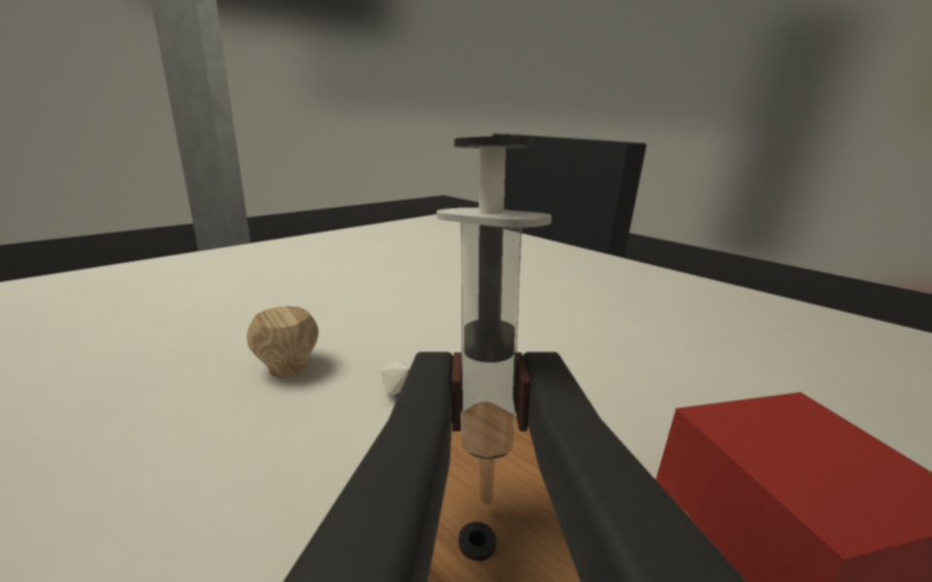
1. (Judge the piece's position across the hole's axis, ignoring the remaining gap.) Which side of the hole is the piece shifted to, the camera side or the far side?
The far side, 9.3 mm.

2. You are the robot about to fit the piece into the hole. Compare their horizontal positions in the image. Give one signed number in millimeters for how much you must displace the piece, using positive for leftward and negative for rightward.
+1.4 mm

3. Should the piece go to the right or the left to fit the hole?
It should go to the left.

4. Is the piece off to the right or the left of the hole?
It's off to the right.

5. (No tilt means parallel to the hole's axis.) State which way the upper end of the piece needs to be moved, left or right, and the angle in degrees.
Right, 3 degrees

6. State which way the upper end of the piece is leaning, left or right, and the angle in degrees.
Left, 3 degrees

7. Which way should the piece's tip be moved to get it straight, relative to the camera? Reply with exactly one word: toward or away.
away
